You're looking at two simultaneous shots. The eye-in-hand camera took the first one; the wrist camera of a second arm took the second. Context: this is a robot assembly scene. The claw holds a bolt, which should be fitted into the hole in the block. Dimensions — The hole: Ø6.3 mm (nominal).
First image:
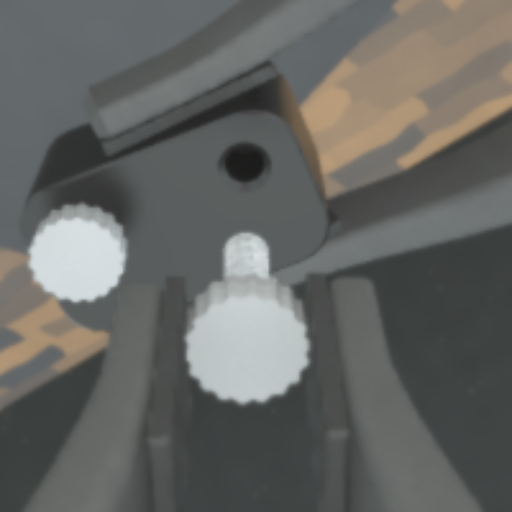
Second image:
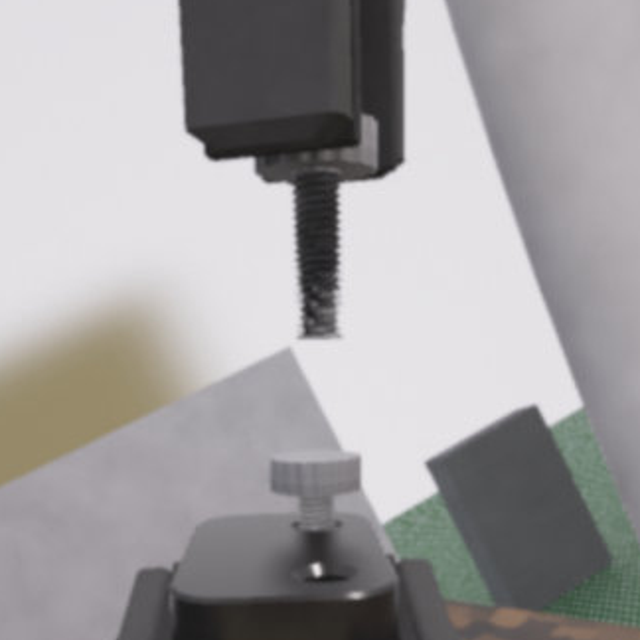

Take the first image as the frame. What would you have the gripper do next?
It's lined up and straight, so guide it straight in.

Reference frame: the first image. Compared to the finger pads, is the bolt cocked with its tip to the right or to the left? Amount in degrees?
0 degrees
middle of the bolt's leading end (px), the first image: (246, 251)
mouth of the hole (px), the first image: (244, 167)
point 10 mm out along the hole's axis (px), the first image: (245, 193)
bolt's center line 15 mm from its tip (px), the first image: (246, 308)
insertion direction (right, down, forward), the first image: [-0.06, -0.38, 0.92]
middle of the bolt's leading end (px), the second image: (320, 339)
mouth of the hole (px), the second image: (326, 572)
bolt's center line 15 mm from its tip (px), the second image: (316, 210)
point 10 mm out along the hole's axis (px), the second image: (324, 494)
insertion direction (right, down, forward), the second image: [0.03, 0.99, 0.17]
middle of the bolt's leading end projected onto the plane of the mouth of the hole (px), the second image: (326, 572)
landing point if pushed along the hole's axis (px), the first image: (244, 167)
